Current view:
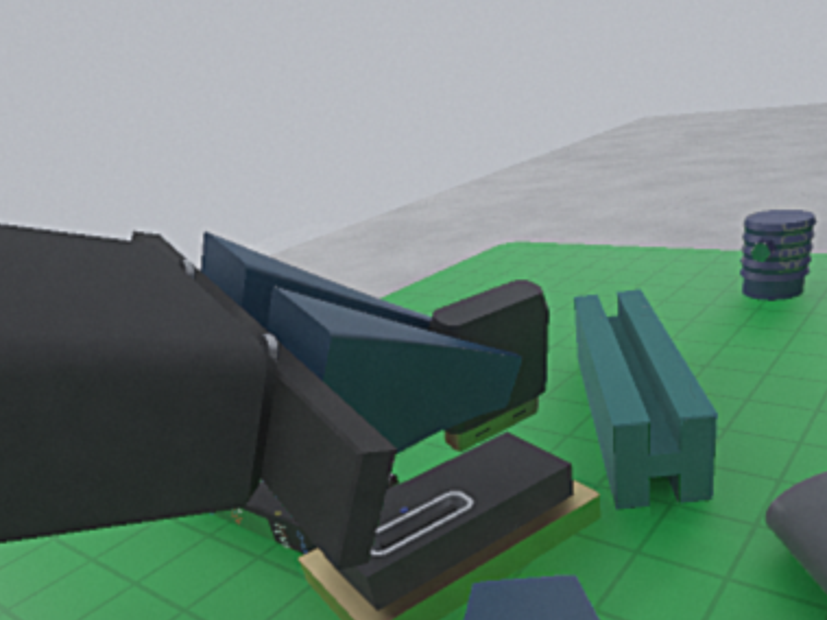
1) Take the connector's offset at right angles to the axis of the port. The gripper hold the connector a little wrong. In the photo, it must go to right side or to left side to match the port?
Left side
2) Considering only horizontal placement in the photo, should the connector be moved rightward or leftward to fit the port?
It should be moved leftward.
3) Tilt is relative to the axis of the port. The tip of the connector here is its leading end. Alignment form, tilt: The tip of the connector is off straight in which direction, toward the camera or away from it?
The tip is off straight by 10.9° away from the camera.
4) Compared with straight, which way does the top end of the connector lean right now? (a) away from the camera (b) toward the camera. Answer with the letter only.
b
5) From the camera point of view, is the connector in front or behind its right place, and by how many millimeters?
Behind, 13.2 mm
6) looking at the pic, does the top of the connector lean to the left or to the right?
right
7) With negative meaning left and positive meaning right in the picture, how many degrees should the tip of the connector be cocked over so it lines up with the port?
4.5°
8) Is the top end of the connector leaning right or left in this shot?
Right.
